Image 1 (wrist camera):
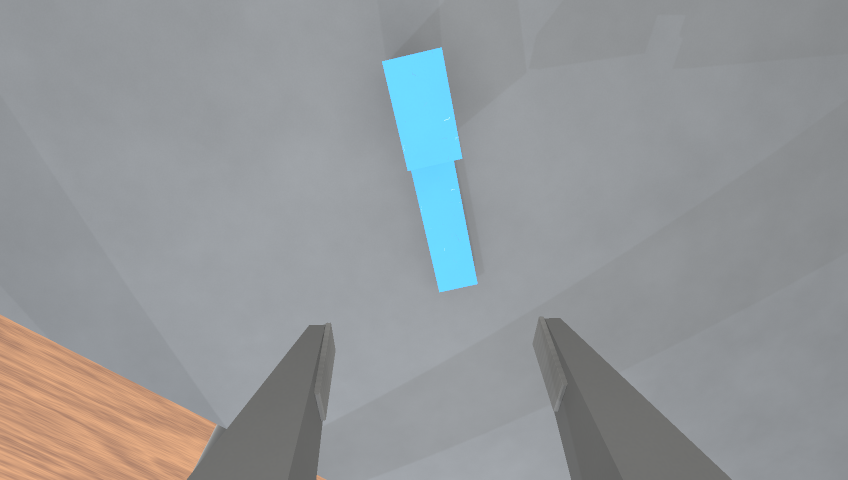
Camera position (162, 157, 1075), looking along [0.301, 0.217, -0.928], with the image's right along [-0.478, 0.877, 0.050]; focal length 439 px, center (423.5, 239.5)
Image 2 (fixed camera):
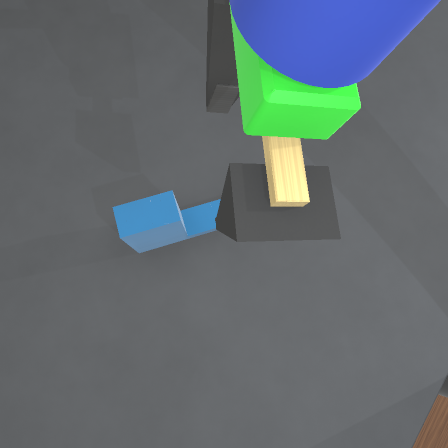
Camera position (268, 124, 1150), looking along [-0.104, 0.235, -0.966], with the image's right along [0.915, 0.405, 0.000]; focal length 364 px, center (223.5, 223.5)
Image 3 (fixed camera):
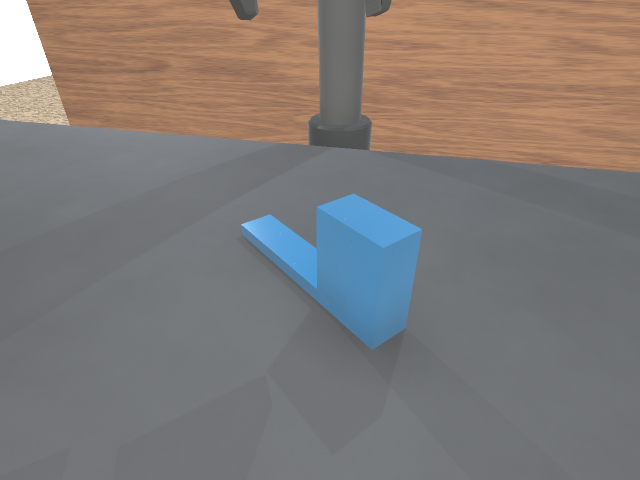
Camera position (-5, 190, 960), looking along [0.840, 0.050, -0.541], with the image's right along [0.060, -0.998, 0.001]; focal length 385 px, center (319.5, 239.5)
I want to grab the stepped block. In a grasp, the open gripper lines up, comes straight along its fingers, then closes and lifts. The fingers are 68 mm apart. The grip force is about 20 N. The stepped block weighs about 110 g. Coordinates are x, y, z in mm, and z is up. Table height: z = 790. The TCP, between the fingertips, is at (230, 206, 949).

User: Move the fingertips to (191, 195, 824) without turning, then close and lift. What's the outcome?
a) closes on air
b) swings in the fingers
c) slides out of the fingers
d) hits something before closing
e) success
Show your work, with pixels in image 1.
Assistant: Open fingertips: (375, 149) and (494, 148)
Their height above the table: 34 mm
Way in: clear.
The fingers overlap it by 36 mm from their tips.
Width at the pads: 28 mm
Once gripped, the pads press on it about 5° from head-on.
Weight: about 110 g
Center of mass: (426, 135)
The pads can hold that.
Answer: e

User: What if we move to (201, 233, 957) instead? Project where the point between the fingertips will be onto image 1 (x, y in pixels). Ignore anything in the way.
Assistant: (556, 311)

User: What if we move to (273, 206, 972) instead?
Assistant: (374, 477)

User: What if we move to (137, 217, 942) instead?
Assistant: (620, 91)

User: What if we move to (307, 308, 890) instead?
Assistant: (518, 446)

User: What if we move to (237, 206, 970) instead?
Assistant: (429, 391)

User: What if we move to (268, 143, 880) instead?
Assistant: (271, 261)
